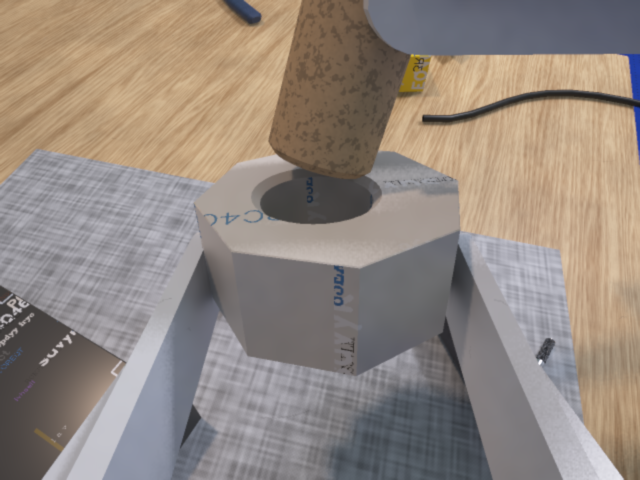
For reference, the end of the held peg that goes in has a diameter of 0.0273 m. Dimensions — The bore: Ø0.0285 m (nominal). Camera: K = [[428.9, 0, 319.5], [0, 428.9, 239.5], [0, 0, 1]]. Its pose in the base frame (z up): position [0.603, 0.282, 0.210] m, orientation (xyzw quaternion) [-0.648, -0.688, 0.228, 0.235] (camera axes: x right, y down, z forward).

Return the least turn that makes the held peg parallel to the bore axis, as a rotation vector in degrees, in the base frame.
[16, 9, 6]

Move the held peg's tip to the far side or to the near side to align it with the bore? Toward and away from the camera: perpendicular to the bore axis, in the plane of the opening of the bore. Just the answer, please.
near side

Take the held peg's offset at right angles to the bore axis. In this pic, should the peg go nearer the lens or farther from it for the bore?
Nearer

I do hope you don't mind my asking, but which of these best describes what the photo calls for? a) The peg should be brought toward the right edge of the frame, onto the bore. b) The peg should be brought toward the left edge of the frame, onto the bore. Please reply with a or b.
b

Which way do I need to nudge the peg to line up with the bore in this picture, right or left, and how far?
Left, 0.7 mm

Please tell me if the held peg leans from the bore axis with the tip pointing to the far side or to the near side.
near side

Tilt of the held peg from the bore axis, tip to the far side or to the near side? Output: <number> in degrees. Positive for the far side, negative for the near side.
-8

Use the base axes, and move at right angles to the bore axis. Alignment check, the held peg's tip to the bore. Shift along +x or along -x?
+x

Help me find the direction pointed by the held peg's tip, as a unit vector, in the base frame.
[0.47, -0.23, -0.85]

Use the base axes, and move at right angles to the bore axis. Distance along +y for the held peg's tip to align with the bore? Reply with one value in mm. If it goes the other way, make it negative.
-0.3
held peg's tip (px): (318,161)
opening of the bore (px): (316,192)
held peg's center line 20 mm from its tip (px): (341,82)
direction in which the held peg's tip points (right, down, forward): [-0.28, 0.88, 0.38]
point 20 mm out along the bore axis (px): (314,111)
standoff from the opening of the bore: 5.2 mm
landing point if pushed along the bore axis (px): (318,180)
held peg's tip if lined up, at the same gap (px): (315,172)
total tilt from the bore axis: 19°
